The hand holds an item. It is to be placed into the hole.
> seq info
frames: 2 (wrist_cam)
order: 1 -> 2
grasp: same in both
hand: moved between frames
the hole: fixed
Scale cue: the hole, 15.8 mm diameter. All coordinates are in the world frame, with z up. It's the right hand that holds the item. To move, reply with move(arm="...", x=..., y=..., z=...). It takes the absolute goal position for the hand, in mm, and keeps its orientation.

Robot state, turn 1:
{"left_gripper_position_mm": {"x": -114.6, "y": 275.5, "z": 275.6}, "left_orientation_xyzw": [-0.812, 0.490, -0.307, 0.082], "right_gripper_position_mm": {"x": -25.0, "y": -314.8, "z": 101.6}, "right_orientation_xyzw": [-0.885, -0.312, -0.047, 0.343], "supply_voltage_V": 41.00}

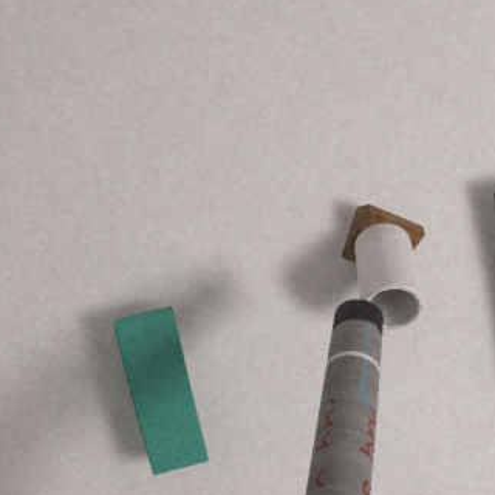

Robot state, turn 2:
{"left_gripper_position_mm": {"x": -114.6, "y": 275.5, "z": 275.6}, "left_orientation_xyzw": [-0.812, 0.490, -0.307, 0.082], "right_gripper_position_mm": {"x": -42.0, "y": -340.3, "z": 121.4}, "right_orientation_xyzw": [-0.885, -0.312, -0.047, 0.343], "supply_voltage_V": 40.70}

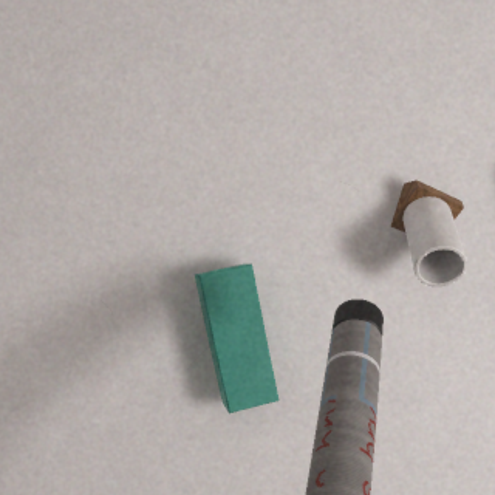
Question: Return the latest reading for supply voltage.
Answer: 40.70 V
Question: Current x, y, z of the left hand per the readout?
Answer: {"x": -114.6, "y": 275.5, "z": 275.6}
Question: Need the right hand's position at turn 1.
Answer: {"x": -25.0, "y": -314.8, "z": 101.6}
